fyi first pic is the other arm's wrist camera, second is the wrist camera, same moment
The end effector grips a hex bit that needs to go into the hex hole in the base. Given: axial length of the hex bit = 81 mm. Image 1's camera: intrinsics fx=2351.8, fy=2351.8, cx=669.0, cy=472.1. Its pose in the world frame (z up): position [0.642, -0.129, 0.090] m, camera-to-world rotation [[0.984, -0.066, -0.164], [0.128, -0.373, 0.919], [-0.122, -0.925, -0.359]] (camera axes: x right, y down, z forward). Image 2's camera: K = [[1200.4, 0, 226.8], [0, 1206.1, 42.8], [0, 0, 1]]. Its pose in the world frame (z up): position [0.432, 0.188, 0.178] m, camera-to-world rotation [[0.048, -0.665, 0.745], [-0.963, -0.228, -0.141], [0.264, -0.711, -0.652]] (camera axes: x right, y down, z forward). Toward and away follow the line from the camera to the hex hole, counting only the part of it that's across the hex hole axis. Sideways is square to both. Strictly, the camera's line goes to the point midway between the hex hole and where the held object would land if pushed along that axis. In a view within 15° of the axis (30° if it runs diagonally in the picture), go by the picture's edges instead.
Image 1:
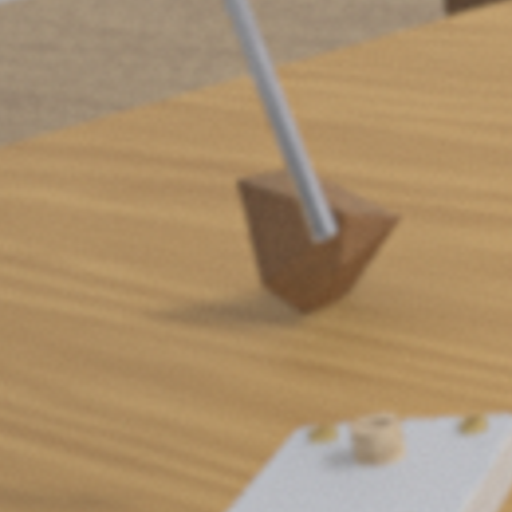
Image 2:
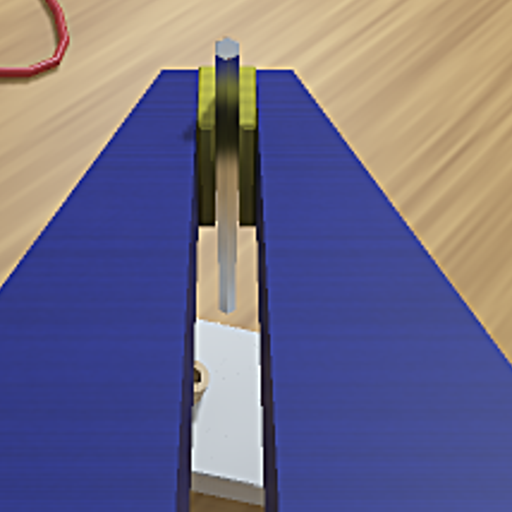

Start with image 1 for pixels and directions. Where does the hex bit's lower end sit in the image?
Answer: (325, 238)

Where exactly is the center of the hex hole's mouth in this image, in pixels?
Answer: (374, 423)

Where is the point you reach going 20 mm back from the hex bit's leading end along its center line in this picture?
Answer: (267, 88)

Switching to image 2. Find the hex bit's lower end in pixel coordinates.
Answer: (227, 305)

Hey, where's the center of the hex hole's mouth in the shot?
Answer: (191, 375)

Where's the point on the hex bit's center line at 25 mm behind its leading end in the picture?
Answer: (227, 247)

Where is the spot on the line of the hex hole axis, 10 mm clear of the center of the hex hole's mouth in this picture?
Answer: (205, 345)

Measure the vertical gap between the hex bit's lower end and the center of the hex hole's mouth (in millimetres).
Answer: 25

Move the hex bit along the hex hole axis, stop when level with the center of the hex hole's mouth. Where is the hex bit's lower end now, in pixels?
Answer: (190, 385)

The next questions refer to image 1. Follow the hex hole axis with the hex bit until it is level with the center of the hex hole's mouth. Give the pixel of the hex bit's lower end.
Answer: (359, 424)

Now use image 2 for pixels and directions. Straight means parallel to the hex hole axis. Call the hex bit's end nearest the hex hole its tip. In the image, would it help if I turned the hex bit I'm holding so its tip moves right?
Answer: No

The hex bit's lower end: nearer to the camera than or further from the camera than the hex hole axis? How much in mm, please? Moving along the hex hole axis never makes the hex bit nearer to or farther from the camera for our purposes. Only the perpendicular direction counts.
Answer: 2 mm nearer

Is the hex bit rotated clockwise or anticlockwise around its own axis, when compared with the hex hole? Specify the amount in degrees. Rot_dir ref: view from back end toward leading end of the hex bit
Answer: Hard to tell from this view: probably between 20° clockwise and 18° anticlockwise. A closer look or another angle would help.

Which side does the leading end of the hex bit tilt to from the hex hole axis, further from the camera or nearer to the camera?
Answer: further
